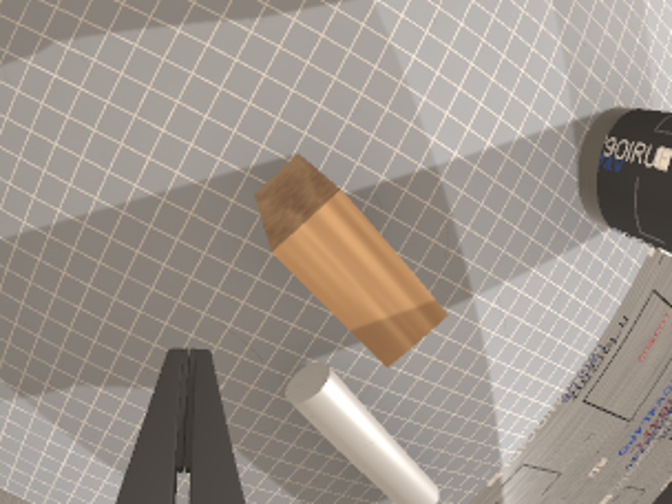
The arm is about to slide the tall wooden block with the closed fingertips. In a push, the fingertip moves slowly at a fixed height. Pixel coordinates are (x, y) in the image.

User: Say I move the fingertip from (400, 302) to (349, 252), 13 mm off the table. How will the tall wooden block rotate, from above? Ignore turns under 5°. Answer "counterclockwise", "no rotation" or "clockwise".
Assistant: no rotation
